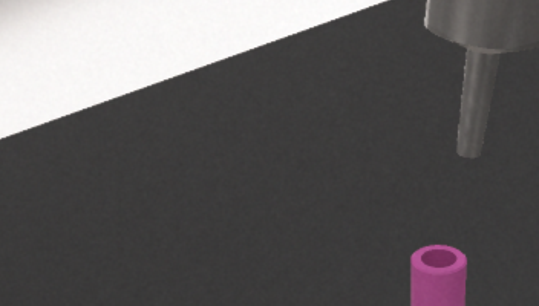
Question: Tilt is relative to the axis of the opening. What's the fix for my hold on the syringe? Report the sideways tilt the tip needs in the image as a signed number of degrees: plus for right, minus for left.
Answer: 5°
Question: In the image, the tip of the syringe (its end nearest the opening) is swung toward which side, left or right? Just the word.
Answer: left
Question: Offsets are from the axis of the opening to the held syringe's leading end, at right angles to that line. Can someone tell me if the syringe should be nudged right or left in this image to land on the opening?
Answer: It should be nudged left.
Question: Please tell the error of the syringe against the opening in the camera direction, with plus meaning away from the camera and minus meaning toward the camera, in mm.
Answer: -3 mm
